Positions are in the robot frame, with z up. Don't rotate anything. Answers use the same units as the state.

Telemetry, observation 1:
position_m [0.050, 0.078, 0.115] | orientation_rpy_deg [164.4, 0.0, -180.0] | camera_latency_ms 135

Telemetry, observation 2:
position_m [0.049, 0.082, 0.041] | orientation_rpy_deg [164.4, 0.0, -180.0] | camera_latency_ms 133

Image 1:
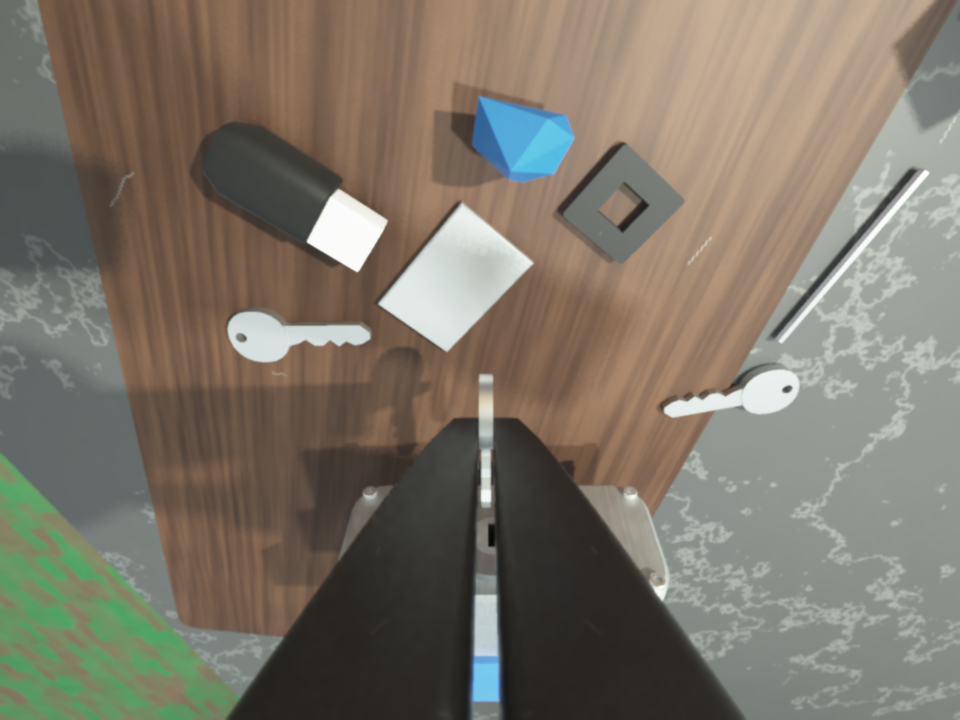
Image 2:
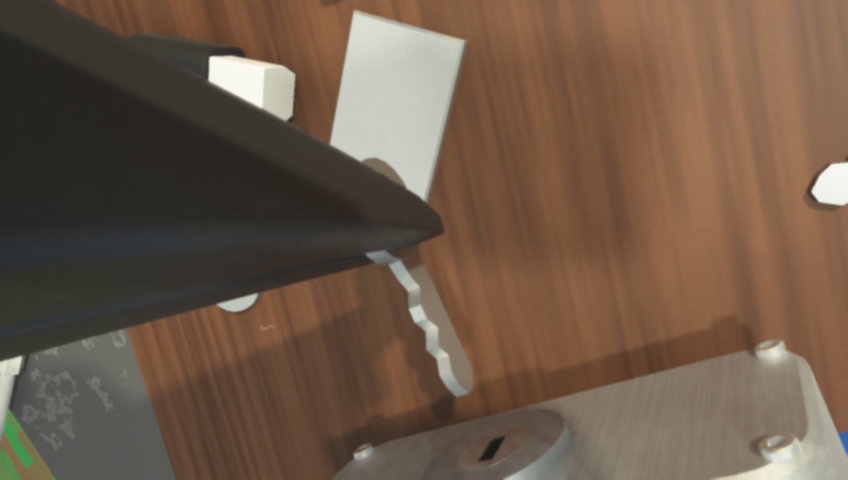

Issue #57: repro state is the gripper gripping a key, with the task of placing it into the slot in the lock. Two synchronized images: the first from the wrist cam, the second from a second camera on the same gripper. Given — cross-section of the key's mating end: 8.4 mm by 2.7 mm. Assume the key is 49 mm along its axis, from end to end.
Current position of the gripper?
[0.049, 0.082, 0.041]
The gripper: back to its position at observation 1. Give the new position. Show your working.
Now at [0.049, 0.082, 0.041]
Move by [0.001, -0.004, 0.074]
x: 0.049 + 0.001 = 0.050
y: 0.082 - 0.004 = 0.078
z: 0.041 + 0.074 = 0.115
Final answer: [0.050, 0.078, 0.115]
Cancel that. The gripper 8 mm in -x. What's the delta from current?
[-0.008, 0.000, 0.000]
